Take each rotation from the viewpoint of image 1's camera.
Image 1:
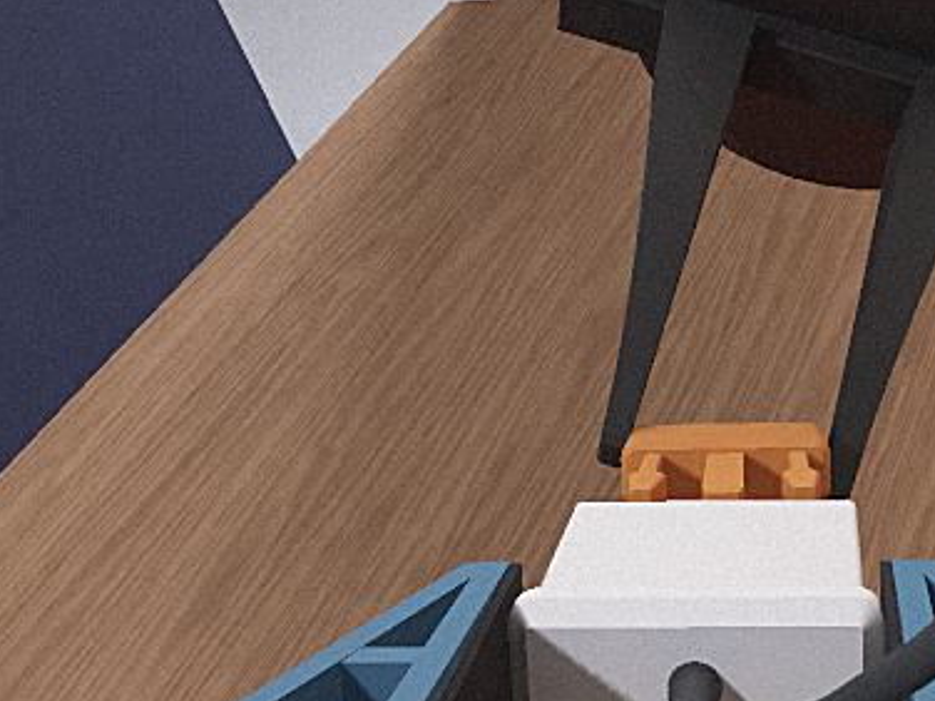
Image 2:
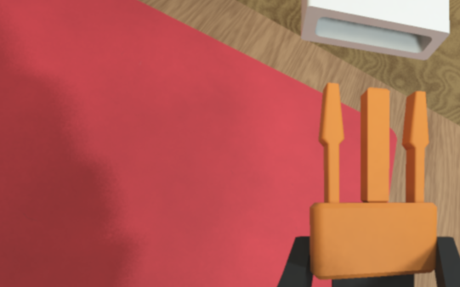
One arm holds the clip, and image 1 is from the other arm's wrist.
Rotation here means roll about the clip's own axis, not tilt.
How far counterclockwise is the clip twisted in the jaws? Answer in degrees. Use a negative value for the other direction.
17
